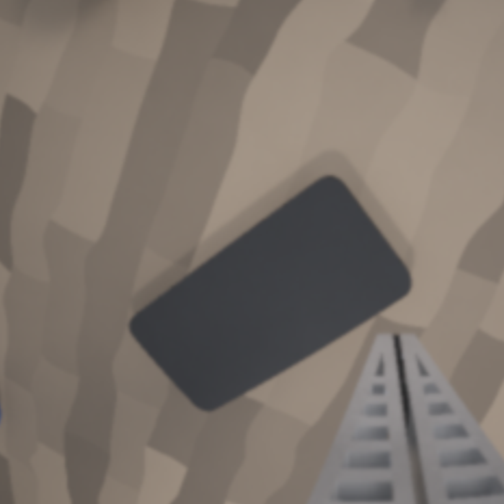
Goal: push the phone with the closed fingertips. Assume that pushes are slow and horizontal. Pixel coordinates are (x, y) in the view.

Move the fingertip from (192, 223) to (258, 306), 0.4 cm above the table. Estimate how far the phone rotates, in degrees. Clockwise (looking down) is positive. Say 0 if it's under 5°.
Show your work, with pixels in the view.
In the view, it goes mostly down.
The center of mass is at (259, 308).
The push's line passes through the center of mass.
Pushing down, through the center of mass, slides it with almost no turn.
Answer: 0
